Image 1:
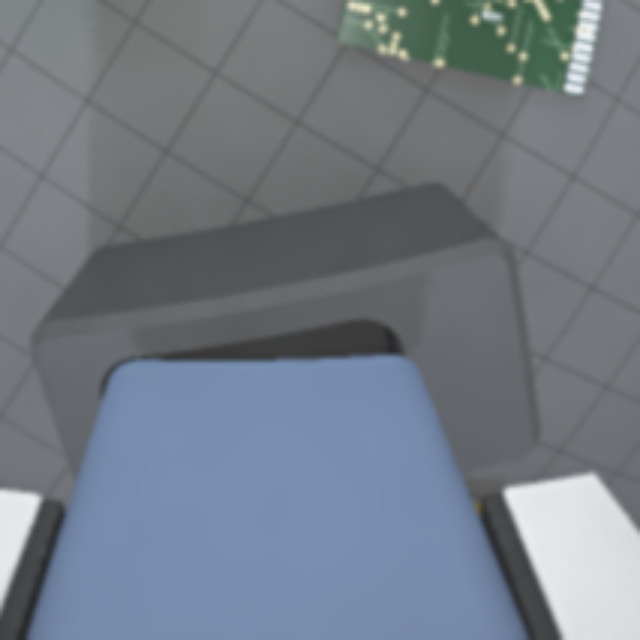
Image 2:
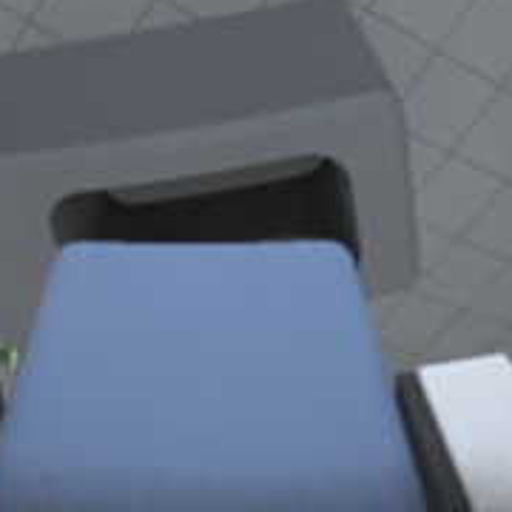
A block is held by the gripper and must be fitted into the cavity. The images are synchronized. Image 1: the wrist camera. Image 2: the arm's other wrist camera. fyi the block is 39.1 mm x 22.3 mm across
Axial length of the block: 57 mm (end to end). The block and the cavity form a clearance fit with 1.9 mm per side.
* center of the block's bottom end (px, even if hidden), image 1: [266, 430]
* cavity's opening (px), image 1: [261, 420]
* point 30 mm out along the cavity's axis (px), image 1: [259, 547]
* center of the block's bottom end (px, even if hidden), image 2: [203, 307]
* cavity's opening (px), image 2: [208, 246]
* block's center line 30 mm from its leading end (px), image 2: [201, 475]
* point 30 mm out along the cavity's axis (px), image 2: [212, 407]
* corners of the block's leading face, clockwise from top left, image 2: [54, 241], [350, 240], [339, 356], [69, 358]
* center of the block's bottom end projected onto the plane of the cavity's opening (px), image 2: [202, 265]
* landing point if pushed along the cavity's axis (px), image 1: [266, 398]
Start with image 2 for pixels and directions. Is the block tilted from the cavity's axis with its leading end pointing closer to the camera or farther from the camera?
farther
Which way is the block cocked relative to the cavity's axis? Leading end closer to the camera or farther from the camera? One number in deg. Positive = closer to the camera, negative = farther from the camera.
-5
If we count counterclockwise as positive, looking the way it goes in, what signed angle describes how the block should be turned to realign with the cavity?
11°
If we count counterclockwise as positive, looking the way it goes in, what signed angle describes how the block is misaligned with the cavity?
-11°
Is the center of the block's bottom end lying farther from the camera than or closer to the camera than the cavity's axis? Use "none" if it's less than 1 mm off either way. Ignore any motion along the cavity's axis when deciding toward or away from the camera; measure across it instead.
farther
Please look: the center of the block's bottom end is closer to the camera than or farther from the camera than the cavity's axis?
farther
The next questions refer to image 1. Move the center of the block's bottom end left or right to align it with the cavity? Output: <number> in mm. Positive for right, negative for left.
-0.7
